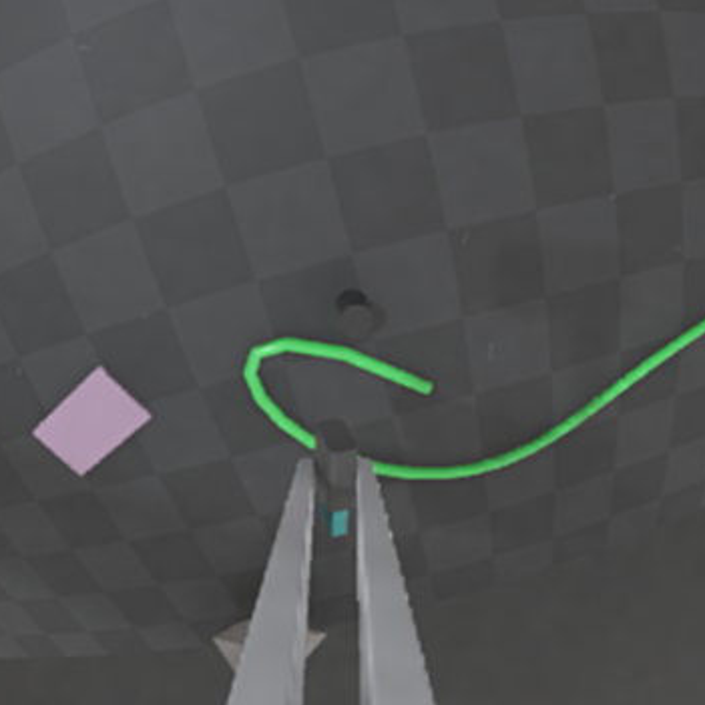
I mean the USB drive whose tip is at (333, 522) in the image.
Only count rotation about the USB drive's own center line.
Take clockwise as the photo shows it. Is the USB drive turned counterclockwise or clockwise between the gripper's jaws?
counterclockwise
